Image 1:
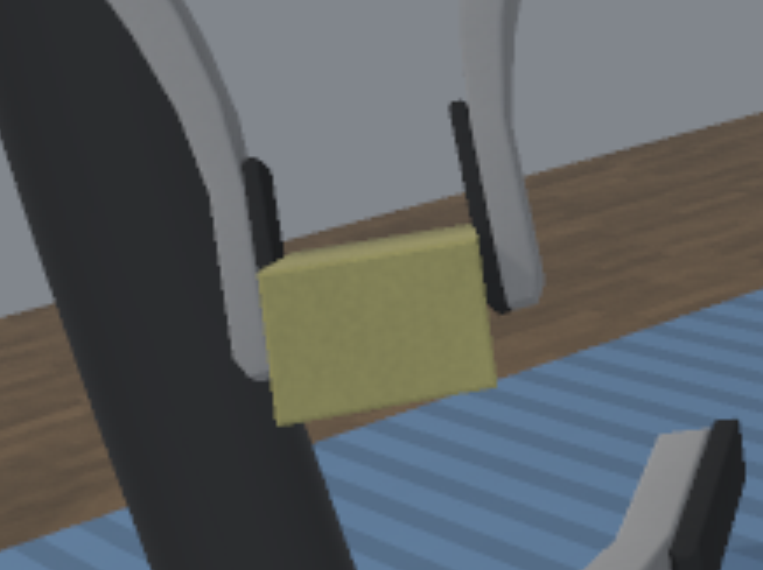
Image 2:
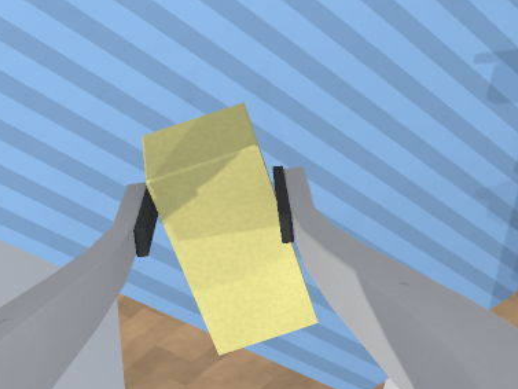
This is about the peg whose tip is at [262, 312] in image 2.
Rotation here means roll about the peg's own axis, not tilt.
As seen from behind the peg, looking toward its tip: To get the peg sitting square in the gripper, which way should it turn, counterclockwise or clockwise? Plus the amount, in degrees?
Clockwise, 7°
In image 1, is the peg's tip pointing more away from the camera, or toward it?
Toward
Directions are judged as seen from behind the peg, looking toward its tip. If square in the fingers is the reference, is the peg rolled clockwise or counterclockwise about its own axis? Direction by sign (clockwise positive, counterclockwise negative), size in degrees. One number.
-7
